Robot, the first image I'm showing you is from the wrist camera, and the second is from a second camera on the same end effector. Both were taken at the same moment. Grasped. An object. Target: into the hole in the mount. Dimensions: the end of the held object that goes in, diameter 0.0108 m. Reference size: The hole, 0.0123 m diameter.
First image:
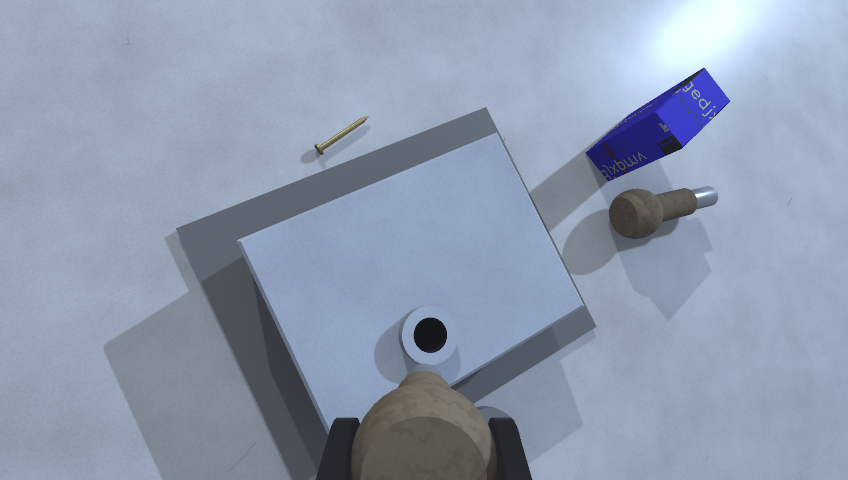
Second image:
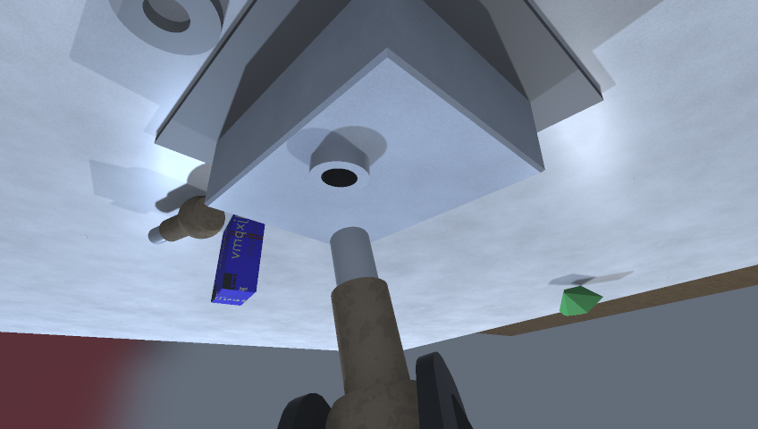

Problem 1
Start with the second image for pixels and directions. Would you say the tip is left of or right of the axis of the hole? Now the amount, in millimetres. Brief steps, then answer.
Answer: Tip at [349, 237], hole at [339, 178]
Gap along the axis ≈ 28.0 mm
Pushed straight in, it lands at [351, 153]
Its miss has a component of 11.3 px right
Scale that way ≈ 3.12 px/mm
Offset = 11.3 / 3.12 = 3.6 mm
So: Right, 3.6 mm
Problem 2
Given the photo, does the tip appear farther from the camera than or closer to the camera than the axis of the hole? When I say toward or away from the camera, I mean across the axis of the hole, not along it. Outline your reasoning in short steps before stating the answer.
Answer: The second image: tip at [349, 237], hole at [339, 178]
The first image: tip at [423, 382], hole at [430, 335]
Let g be the gap along the axis, d the offset away from the second image's camera, and s the offset to the right in the second image
s ≈ 3.6 mm
In the second image it looks 16.3 mm out along the axis: 0.86 g + 0.52 d - 0.01 s = 16.3
In the first image it looks 13.2 mm across the axis (down is positive): -0.96 d - 0.29 s = 13.2
Solving: g = 28.0 mm, d = -14.8 mm
So: Closer
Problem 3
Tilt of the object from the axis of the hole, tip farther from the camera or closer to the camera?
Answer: Farther
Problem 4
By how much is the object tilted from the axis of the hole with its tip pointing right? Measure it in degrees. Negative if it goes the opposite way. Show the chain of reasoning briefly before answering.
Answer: Tip at [349, 237]
30 mm back along its center line: [369, 343]
If it were straight, that would be at [346, 352]
The difference has a component of 22.1 px right
At about 4.23 px/mm, that's 22.1 / 4.23 = 5.2 mm
Its rear end leans asin(5.2 / 30) = 10° that way, so its tip points left
So: -10
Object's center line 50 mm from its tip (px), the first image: [423, 461]
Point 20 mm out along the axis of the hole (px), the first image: [447, 337]
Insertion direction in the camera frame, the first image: [-0.25, 0.16, 0.95]
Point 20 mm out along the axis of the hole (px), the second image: [337, 232]
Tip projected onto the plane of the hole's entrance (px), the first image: [403, 371]
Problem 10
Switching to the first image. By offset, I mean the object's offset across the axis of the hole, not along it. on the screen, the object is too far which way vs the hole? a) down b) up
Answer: a
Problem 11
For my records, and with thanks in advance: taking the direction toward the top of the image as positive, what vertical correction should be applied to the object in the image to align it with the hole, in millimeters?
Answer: +11.9 mm
